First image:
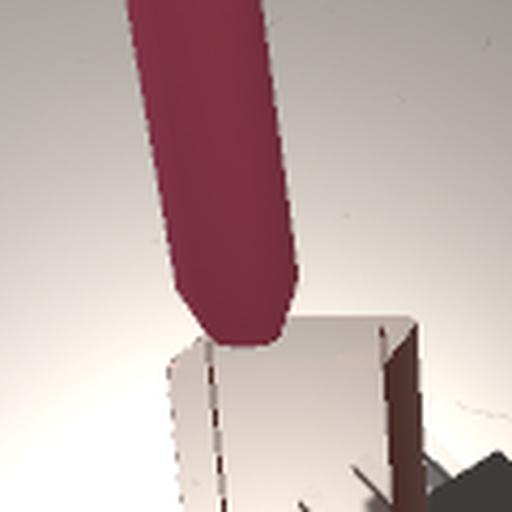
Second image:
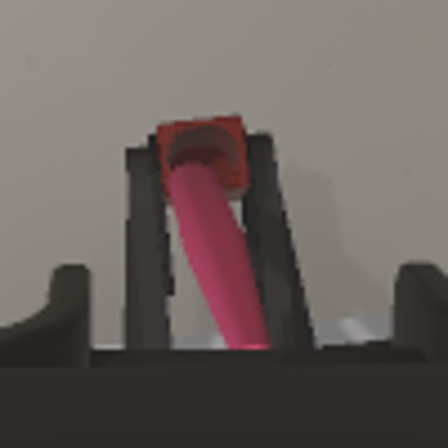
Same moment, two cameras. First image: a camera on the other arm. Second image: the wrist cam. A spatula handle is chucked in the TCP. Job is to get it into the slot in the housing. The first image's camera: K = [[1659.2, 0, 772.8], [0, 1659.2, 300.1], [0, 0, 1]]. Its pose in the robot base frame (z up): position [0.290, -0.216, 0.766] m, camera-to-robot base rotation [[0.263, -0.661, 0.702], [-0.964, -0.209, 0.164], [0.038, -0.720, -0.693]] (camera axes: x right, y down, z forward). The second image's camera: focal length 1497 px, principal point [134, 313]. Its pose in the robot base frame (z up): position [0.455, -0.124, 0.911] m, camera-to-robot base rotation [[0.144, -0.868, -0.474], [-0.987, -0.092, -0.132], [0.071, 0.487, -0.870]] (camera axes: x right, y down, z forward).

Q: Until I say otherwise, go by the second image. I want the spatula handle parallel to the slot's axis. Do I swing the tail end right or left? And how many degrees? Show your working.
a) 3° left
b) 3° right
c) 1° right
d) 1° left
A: Leading end at [191, 178]
50 mm back along its center line: [210, 234]
If it were straight, that would be at [194, 150]
The difference has a component of 16.8 px right
At about 7.56 px/mm, that's 16.8 / 7.56 = 2.2 mm
Its tail end leans asin(2.2 / 50) = 3° that way, so its leading end points left
=> a

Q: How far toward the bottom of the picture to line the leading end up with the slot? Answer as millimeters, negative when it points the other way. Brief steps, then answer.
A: Leading end at [191, 178], slot at [202, 155]
Gap along the axis ≈ 1.4 mm
Pushed straight in, it lands at [191, 179]
Its miss has a component of 23.7 px toward the bottom of the picture
Scale that way ≈ 6.02 px/mm
Offset = 23.7 / 6.02 = 3.9 mm
=> -3.9

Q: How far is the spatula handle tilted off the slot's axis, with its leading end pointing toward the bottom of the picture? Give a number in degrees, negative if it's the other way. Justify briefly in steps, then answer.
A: Leading end at [191, 178]
50 mm back along its center line: [210, 234]
If it were straight, that would be at [194, 150]
The difference has a component of 82.7 px toward the bottom of the picture
At about 7.56 px/mm, that's 82.7 / 7.56 = 10.9 mm
Its tail end leans asin(10.9 / 50) = 13° that way, so its leading end points toward the top of the picture
=> -13

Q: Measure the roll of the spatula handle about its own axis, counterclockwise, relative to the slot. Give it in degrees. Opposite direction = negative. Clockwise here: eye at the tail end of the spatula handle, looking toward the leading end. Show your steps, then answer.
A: Across its leading end, its midline runs from [177, 178] to [206, 178]
Matched to the slot, that would run from [177, 180] to [206, 177]
So it's rolled about 6° clockwise
=> -6

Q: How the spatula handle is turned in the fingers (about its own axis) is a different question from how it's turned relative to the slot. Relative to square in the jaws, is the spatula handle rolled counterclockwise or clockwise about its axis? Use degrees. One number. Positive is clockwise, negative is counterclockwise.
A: 0

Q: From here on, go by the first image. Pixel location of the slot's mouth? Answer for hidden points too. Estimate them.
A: [296, 338]

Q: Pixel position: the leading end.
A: [245, 334]

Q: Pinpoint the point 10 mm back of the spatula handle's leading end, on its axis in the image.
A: [224, 198]

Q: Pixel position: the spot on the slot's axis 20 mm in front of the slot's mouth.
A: [273, 50]

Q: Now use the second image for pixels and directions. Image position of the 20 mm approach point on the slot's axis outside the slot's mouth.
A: [204, 143]

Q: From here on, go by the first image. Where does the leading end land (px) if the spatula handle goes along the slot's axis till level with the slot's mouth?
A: [247, 353]

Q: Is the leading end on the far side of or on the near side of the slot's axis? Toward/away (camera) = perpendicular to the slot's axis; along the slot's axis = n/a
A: Near side

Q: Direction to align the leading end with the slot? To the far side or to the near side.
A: Far side
